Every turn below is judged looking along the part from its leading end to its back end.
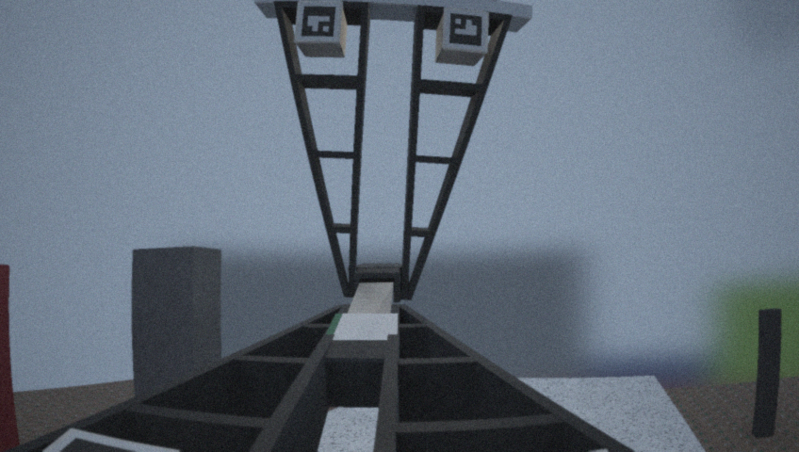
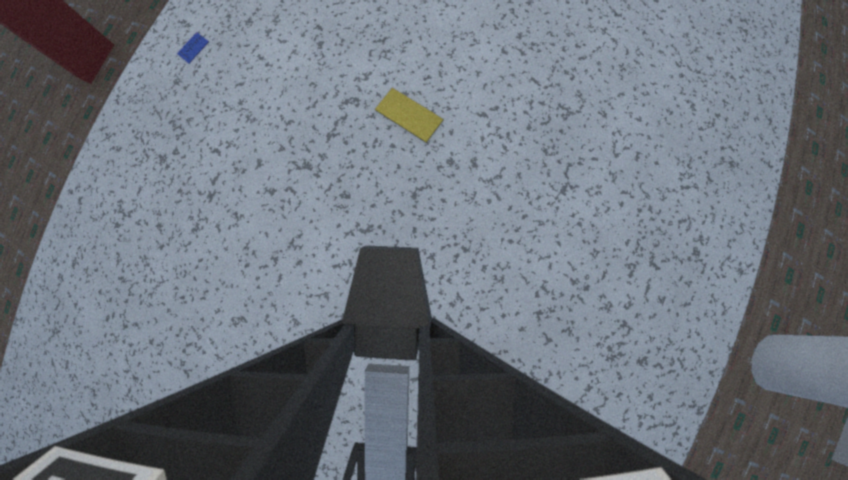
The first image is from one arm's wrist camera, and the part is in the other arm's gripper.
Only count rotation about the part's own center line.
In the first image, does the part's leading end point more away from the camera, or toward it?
toward
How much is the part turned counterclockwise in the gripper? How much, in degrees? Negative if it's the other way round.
4
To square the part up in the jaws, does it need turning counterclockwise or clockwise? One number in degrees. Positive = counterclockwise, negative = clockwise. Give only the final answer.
-4
